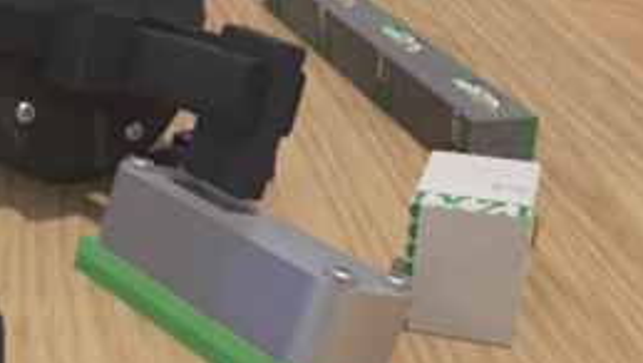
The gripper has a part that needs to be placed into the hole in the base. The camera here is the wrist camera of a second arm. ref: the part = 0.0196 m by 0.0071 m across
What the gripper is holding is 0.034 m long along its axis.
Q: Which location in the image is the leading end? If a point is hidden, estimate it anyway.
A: [220, 186]
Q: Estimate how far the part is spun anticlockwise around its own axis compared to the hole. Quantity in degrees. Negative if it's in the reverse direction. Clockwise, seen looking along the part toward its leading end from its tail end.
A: 0
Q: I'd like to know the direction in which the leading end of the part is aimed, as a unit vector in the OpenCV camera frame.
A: [-0.23, 0.94, 0.25]
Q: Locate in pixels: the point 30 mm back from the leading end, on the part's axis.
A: [259, 53]
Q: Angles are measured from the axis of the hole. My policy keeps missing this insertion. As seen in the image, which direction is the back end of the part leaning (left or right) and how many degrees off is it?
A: Left, 2 degrees
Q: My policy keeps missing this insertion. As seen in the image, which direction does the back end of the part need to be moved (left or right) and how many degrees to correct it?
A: Right, 2 degrees
